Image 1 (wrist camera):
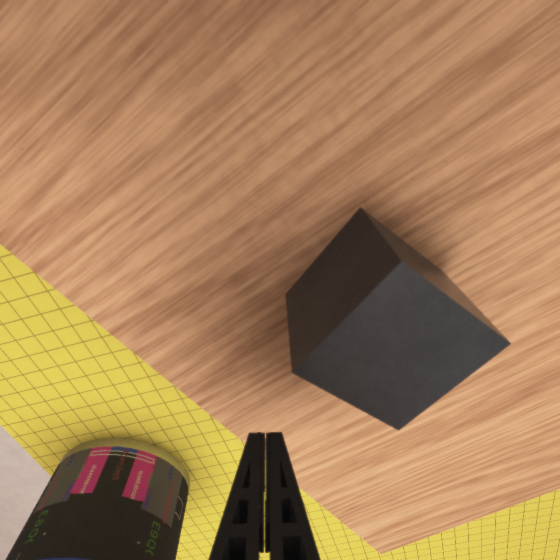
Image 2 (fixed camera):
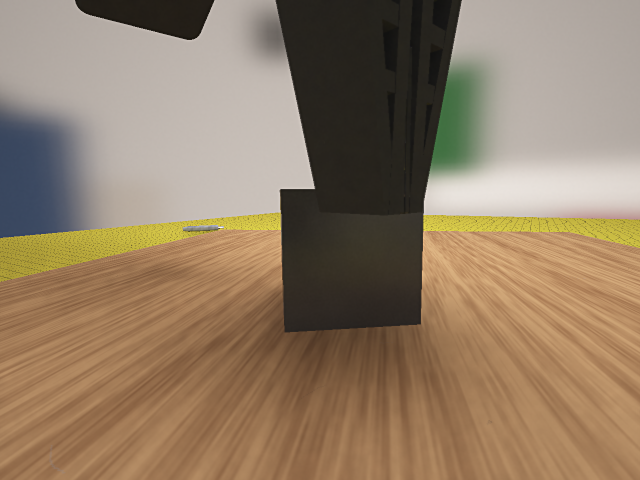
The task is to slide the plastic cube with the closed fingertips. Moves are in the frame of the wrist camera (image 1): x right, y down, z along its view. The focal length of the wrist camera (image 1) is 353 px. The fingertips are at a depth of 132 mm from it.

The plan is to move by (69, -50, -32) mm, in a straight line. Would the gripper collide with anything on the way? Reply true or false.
true

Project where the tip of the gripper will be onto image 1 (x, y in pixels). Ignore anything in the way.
(503, 324)

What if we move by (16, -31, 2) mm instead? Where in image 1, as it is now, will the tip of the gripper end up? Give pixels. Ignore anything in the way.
(307, 364)
